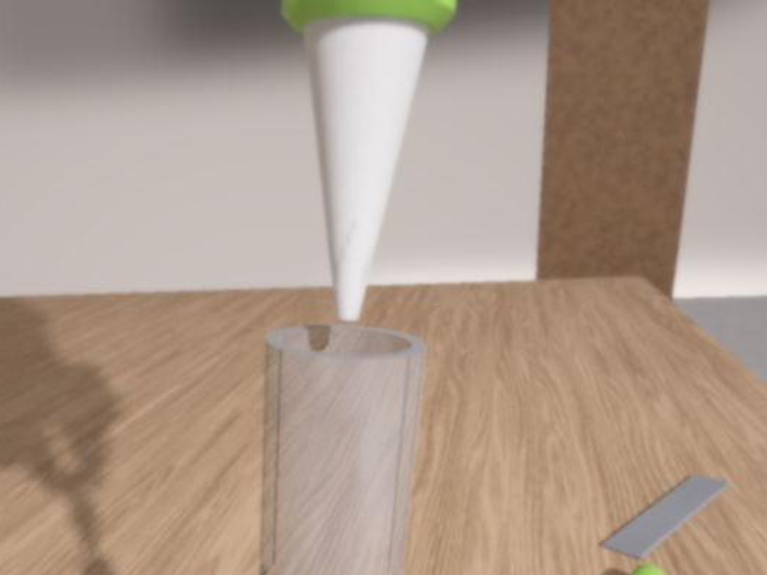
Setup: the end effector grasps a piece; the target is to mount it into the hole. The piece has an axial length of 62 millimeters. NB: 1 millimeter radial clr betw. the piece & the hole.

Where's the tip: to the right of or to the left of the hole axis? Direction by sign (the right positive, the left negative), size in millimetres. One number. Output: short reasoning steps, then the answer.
Tip at (347, 317), hole at (345, 340)
Gap along the axis ≈ 2.0 mm
Pushed straight in, it lands at (345, 340)
Its miss has a component of 0.3 px to the right
Scale that way ≈ 11.29 px/mm
Offset = 0.3 / 11.29 = 0.0 mm
=> 0.0
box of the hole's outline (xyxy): [280, 327, 411, 355]
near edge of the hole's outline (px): (344, 355)
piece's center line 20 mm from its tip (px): (363, 61)
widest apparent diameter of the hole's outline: 131 px
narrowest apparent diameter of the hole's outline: 27 px
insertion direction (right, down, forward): [-0.03, 0.94, 0.34]
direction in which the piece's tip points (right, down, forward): [-0.03, 0.94, 0.34]
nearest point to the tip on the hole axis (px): (346, 317)
